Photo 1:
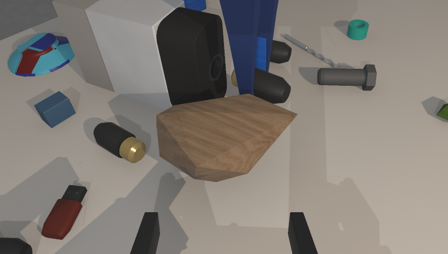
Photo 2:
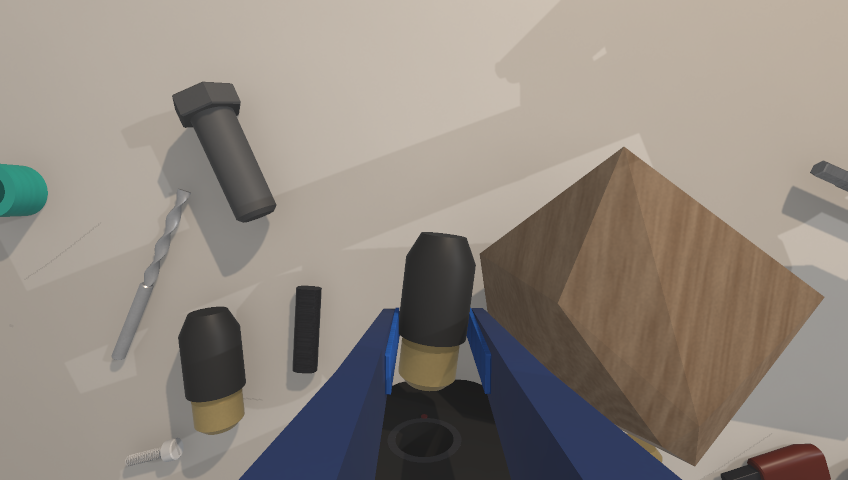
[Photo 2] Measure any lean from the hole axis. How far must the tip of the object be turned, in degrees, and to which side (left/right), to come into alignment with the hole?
8 degrees, right

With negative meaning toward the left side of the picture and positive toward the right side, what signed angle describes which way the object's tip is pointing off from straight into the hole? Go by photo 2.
-8°

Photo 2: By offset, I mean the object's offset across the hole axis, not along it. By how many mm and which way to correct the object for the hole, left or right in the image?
0.7 mm left

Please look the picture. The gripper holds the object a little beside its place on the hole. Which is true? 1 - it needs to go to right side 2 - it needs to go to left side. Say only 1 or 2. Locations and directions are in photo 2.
2

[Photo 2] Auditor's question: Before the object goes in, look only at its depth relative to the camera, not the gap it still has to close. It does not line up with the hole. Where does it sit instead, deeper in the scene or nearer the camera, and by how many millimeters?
Deeper in the scene, 0.8 mm

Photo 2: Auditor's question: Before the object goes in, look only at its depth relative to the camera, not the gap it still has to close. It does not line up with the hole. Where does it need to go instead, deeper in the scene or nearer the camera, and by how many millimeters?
Nearer the camera, 0.8 mm
